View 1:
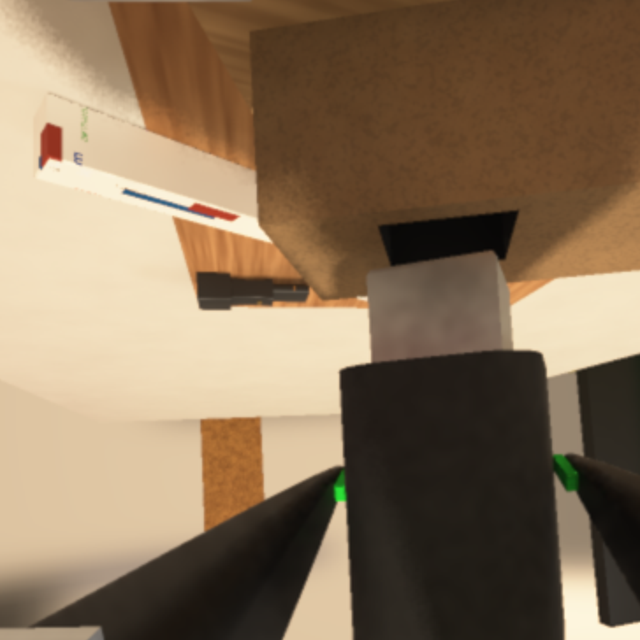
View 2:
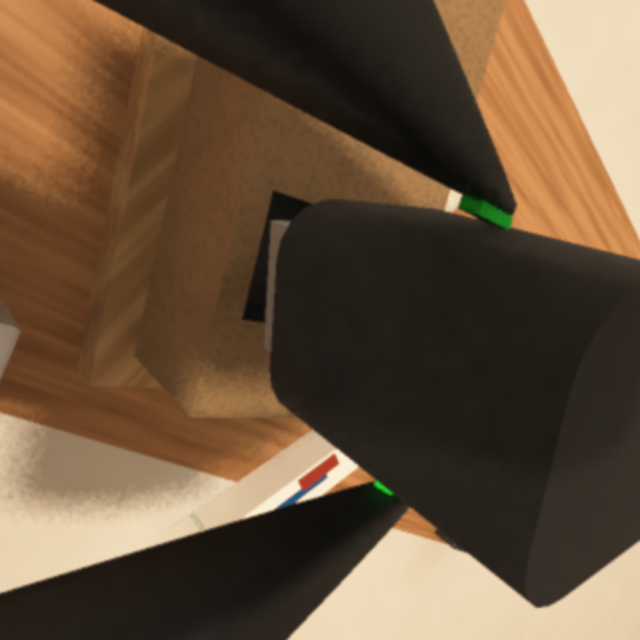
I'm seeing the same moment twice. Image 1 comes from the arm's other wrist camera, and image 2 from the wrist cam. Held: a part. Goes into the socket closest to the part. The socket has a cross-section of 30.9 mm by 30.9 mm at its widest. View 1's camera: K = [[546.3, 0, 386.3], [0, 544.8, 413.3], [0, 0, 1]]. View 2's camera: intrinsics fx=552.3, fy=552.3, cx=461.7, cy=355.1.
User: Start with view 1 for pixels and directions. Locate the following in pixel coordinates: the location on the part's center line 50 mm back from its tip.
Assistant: [455, 487]
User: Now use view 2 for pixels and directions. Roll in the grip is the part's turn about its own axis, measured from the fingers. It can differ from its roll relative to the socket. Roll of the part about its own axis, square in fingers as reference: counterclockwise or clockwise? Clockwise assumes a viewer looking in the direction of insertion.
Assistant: counterclockwise
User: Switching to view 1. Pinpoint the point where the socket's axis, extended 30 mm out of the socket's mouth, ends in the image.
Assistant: [456, 364]
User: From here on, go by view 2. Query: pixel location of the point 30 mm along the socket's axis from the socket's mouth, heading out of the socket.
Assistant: [385, 300]
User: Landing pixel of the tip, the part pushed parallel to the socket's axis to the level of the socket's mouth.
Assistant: [302, 274]
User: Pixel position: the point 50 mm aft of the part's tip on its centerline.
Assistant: [470, 353]
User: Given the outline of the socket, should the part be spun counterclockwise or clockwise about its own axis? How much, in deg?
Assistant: clockwise, 11 degrees
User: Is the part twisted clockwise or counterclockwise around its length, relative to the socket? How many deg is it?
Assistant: counterclockwise, 11 degrees
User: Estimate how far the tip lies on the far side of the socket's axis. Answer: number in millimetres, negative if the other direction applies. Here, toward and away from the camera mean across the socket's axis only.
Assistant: -2.6
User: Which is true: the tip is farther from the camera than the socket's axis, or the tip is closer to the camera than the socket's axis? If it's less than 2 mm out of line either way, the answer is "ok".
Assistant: closer
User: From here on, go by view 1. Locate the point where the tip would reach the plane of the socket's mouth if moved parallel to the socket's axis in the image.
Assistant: [439, 240]
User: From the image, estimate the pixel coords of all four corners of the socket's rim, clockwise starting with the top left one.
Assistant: [377, 225], [519, 209], [505, 259], [392, 271]
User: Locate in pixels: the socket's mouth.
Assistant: [447, 244]
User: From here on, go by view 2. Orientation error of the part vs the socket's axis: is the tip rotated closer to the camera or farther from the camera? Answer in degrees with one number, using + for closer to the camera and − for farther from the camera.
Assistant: 1
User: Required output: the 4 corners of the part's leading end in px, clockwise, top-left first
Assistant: [271, 222], [374, 228], [362, 332], [264, 342]
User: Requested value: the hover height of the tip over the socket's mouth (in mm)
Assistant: 9.2 mm
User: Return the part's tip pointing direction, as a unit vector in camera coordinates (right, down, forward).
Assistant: [-0.70, -0.34, 0.63]
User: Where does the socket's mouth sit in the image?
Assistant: [314, 269]
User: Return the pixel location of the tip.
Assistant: [321, 283]
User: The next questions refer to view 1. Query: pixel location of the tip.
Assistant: [442, 277]
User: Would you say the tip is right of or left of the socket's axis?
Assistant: left
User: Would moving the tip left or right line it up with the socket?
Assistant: right
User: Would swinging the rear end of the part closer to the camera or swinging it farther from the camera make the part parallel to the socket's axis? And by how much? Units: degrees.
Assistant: closer, 1 degree
